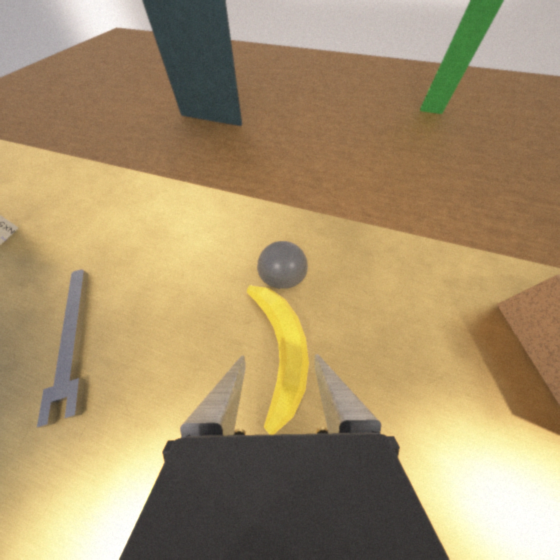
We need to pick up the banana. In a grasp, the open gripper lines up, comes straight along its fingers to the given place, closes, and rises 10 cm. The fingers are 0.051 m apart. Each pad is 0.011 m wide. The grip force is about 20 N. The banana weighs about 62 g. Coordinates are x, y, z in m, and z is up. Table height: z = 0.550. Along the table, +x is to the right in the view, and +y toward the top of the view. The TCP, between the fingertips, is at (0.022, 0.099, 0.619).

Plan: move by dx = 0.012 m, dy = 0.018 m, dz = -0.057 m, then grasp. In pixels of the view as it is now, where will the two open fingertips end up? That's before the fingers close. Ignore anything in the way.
(266, 353) and (317, 352)

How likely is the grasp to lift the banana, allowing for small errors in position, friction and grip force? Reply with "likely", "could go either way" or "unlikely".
likely
